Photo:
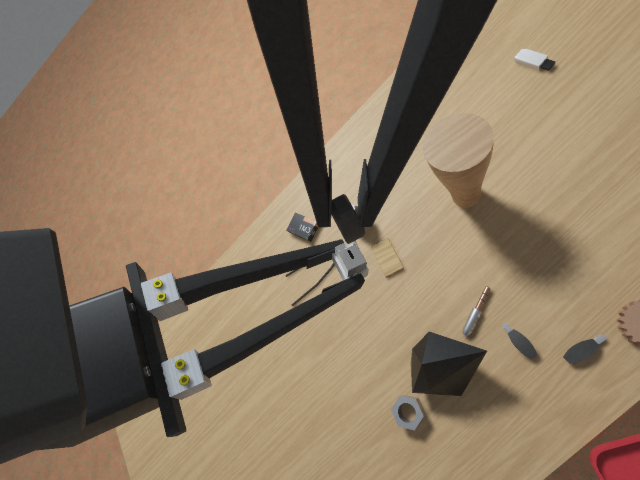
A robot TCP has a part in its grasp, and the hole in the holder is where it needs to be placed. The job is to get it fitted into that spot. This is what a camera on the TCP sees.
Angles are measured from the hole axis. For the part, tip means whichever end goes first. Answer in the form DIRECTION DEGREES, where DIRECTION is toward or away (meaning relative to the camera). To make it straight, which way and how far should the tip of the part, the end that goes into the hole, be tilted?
toward 5

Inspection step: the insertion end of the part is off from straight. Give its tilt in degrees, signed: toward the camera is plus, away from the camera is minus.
-5°

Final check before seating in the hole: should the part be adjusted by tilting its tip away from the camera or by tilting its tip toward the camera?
It should be adjusted by tilting its tip 5° toward the camera.

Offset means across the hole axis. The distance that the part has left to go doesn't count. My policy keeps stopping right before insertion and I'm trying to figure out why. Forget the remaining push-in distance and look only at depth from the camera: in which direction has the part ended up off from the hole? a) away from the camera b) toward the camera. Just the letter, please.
b

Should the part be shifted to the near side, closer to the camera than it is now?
No

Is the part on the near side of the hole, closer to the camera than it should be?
Yes

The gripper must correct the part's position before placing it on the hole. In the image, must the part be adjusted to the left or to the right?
To the left

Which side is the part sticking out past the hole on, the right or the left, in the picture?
right

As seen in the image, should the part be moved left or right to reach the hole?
Left

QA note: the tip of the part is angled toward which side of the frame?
Right

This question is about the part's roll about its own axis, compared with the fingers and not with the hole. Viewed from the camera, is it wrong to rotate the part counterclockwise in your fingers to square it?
Yes

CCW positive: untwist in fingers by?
-24°

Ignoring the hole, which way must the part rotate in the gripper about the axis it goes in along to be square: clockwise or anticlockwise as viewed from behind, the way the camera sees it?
clockwise
